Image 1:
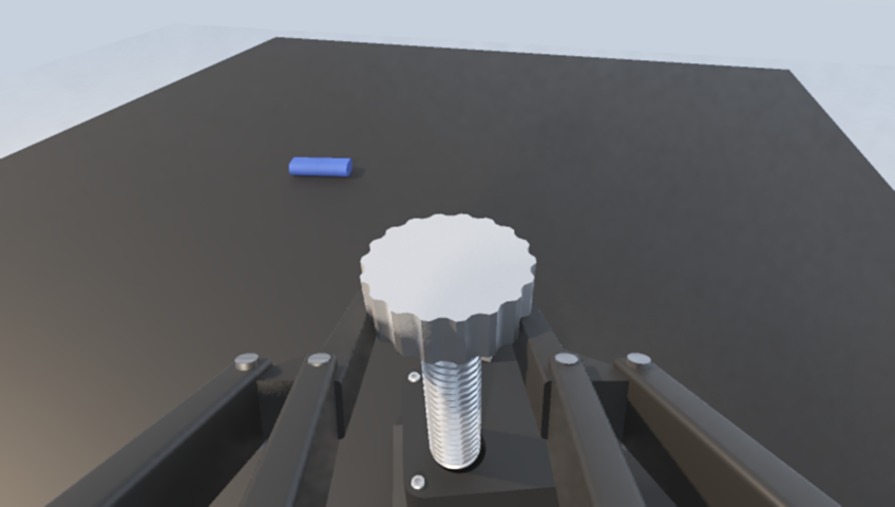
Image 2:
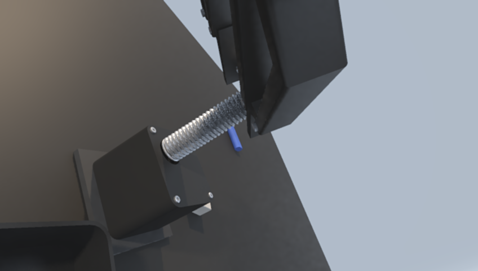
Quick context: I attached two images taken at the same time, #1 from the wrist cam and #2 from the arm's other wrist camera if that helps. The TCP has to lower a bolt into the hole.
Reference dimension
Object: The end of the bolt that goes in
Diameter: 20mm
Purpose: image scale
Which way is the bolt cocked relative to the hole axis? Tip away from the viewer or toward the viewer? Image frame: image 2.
toward
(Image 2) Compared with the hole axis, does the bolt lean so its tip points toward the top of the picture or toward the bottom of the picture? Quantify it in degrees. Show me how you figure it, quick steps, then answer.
Tip at (170, 150)
50 mm back along its center line: (224, 116)
If it were straight, that would be at (224, 117)
The difference has a component of 0.6 px toward the top of the picture
At about 1.41 px/mm, that's 0.6 / 1.41 = 0.4 mm
Its tail end leans asin(0.4 / 50) = 0° that way
So: 0°
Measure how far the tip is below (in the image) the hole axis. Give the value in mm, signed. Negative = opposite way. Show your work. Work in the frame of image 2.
Tip at (170, 150), hole at (170, 152)
Gap along the axis ≈ 0.4 mm
Pushed straight in, it lands at (169, 150)
Its miss has a component of 1.5 px toward the top of the picture
Scale that way ≈ 1.32 px/mm
Offset = 1.5 / 1.32 = 1.1 mm
So: -1.1
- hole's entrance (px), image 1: (458, 447)
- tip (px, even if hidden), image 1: (455, 445)
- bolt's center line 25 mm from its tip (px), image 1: (453, 406)
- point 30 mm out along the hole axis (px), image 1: (459, 400)
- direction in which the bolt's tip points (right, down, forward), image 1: [0.04, 0.80, 0.60]
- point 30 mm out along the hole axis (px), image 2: (201, 132)
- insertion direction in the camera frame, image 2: [-0.83, 0.48, 0.26]
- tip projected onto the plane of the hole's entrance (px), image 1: (455, 446)
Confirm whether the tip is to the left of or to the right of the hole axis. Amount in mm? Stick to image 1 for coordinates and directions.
1.4 mm left
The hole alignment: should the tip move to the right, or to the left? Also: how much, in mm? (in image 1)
1.4 mm right
